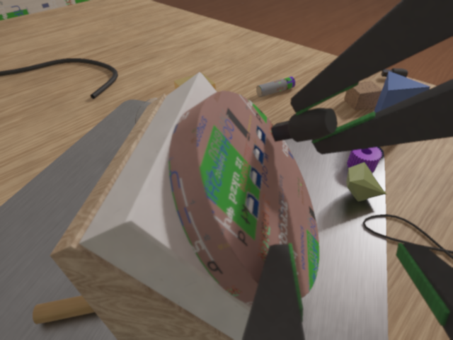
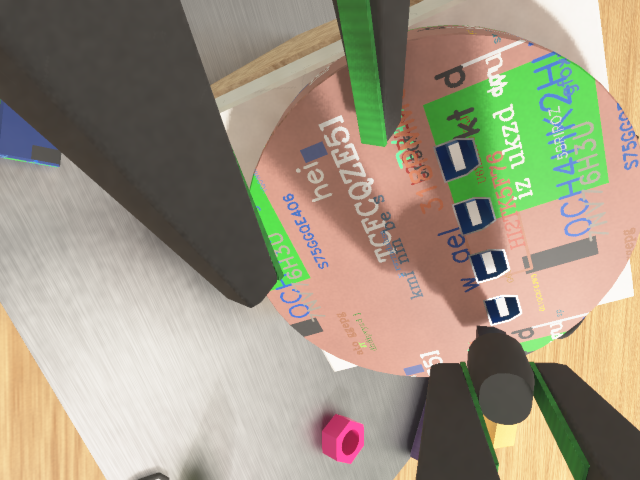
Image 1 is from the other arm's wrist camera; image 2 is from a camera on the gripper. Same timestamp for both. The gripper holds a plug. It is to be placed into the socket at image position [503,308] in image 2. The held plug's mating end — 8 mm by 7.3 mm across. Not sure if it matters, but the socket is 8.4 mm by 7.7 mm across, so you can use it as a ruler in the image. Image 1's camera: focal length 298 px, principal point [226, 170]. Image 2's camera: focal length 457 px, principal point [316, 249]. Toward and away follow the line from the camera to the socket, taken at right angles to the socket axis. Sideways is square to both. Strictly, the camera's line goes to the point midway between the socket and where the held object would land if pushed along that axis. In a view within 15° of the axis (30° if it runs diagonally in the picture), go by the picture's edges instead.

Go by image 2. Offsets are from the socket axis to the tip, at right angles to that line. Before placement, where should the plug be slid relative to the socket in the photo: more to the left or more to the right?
It should be slid more to the right.

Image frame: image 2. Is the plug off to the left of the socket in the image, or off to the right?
It's off to the left.

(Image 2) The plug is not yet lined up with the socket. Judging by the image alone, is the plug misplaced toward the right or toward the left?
Toward the left

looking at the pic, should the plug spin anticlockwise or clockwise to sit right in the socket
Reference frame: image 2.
anticlockwise

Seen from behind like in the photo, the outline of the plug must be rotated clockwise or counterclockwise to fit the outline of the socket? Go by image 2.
counterclockwise

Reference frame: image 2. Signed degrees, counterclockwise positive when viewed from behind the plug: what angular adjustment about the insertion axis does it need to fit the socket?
+19.5

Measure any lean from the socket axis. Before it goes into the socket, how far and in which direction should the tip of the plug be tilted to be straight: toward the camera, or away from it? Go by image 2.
20.8° toward the camera

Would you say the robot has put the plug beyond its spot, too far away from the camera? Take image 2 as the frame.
Yes
